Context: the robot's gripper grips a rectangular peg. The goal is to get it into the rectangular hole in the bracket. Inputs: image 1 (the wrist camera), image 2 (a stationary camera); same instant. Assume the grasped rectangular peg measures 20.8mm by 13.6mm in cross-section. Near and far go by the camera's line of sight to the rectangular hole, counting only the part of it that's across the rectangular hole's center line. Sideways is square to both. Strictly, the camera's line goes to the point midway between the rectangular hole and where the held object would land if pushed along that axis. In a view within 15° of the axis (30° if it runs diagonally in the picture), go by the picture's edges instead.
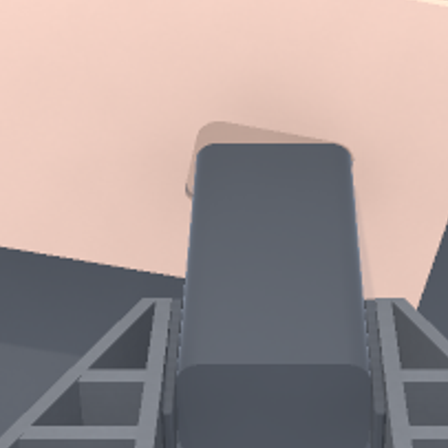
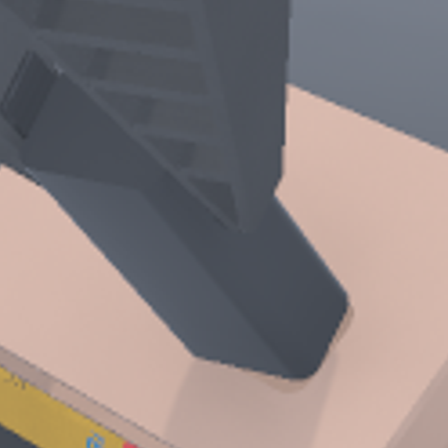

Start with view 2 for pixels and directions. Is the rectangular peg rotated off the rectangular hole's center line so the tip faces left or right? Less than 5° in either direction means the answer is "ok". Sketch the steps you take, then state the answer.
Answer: Tip at [267, 322]
30 mm back along its center line: [157, 187]
If it were straight, that would be at [157, 187]
The difference has a component of 0.0 px left
At about 8.72 px/mm, that's 0.0 / 8.72 = 0.0 mm
Its tail end leans asin(0.0 / 30) = 0° that way
Answer: ok
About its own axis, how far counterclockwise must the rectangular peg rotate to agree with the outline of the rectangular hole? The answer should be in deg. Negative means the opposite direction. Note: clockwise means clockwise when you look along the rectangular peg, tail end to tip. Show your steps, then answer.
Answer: Across its tip, its midline runs from [245, 369] to [289, 276]
Matched to the rectangular hole, that would run from [236, 366] to [298, 279]
So it's rolled about 12° counterclockwise
Answer: -12
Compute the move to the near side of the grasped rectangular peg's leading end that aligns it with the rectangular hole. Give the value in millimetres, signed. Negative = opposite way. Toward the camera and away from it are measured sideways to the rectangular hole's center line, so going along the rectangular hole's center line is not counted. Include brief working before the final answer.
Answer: View 2: tip at [267, 322], rectangular hole at [270, 323]
View 1: tip at [273, 185], rectangular hole at [268, 175]
Let g be the gap along the axis, d the offset away from view 2's camera, and s the offset to the right in view 2
s ≈ -0.2 mm
In view 2 it looks 0.3 mm out along the axis: 0.66 g + 0.75 d = 0.3
In view 1 it looks 1.4 mm out along the axis: 0.58 g - 0.41 d - 0.71 s = 1.4
Solving: g = 1.5 mm, d = -0.9 mm
Answer: -0.9
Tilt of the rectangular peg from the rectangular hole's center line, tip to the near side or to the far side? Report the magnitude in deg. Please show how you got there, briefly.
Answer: If it were straight, the rectangular peg would be seen about 41° from end-on
It's seen about 41° from end-on
Its tail end leans 41 - 41 = 0°
Answer: 0°
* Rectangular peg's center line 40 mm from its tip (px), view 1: [273, 400]
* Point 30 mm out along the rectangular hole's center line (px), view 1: [268, 324]
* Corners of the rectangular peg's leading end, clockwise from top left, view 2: [225, 263], [356, 290], [311, 385], [181, 354]
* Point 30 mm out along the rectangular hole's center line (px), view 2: [161, 188]
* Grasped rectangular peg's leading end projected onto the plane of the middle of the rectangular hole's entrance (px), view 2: [272, 328]
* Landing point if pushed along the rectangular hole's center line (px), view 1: [273, 179]
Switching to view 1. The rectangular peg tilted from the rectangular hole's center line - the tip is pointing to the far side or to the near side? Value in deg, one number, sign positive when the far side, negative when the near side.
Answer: 0
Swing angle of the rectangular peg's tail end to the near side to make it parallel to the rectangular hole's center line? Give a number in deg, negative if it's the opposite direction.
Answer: 0
